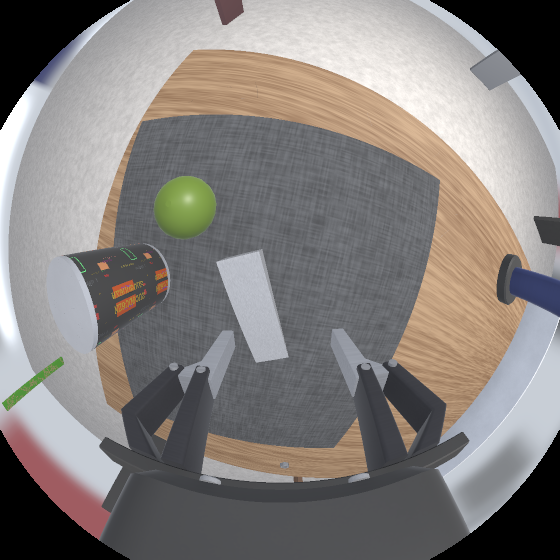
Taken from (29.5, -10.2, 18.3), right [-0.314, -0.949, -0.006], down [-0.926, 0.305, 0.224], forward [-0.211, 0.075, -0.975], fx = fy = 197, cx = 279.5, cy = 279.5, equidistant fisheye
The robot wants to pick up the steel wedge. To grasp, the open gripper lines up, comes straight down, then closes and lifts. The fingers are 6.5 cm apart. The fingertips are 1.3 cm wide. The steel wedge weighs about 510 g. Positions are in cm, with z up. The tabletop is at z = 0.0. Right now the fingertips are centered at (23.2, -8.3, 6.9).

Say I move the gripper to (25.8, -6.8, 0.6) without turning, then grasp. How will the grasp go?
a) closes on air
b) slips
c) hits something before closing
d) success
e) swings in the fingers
d
